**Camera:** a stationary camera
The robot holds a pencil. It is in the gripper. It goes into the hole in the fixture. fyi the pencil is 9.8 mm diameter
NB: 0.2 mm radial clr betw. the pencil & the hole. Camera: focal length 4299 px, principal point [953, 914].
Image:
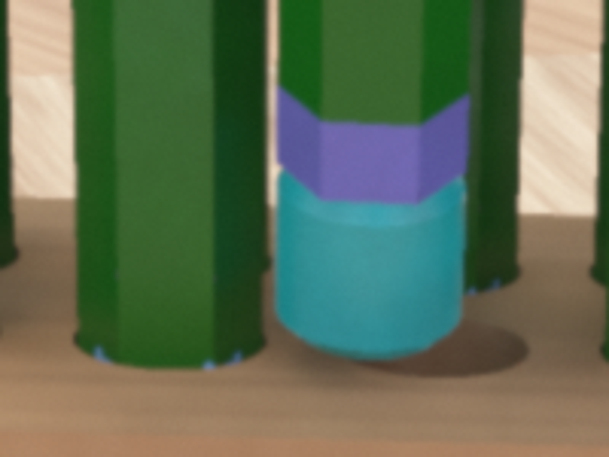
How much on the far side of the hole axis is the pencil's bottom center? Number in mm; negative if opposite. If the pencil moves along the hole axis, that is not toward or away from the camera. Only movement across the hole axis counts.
-3

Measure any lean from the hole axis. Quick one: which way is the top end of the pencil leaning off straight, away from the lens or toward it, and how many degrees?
Toward the lens, 9°
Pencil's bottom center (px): [368, 325]
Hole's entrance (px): [434, 347]
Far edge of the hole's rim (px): [434, 317]
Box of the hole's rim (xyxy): [339, 317, 529, 378]
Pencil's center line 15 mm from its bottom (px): [373, 62]
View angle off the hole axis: 72 degrees
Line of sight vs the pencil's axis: 63 degrees
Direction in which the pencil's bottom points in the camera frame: [-0.09, 0.82, 0.57]
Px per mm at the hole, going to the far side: 5.9
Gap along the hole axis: 2 mm
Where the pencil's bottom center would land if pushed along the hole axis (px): [367, 363]
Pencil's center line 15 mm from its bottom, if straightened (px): [371, 46]
